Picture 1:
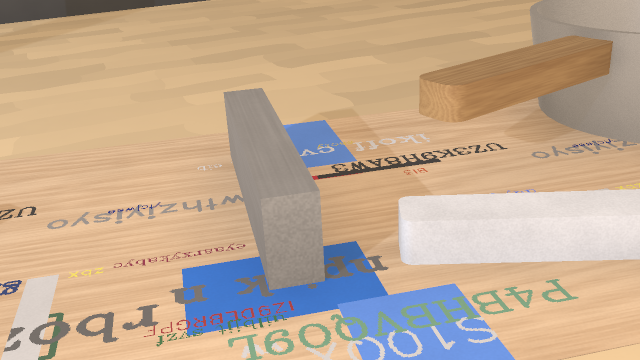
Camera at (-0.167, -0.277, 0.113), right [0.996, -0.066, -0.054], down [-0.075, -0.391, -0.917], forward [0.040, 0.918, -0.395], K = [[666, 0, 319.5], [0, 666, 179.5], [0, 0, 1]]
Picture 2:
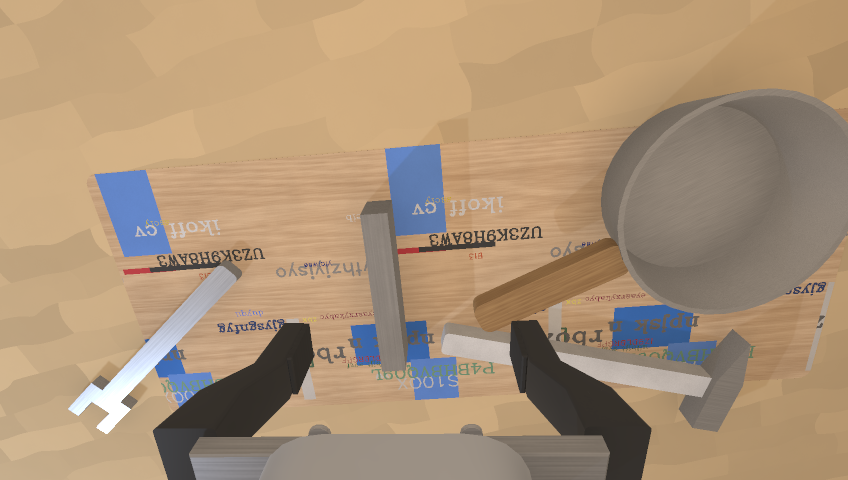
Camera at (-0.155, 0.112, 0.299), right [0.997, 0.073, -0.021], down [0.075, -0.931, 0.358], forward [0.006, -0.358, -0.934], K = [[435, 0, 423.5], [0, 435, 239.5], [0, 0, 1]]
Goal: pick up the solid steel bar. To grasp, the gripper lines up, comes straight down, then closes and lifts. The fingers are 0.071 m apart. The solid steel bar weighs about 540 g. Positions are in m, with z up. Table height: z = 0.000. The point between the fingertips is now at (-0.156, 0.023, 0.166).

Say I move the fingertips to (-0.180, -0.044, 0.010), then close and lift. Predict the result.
It's held firmly, and lifts cleanly.
